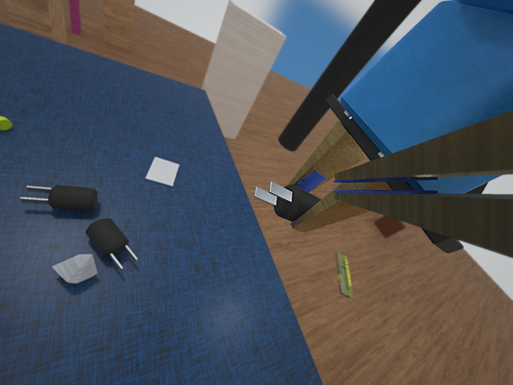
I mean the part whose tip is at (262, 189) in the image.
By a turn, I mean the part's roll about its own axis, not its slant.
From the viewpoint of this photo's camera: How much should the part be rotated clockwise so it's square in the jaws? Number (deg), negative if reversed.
-24.4
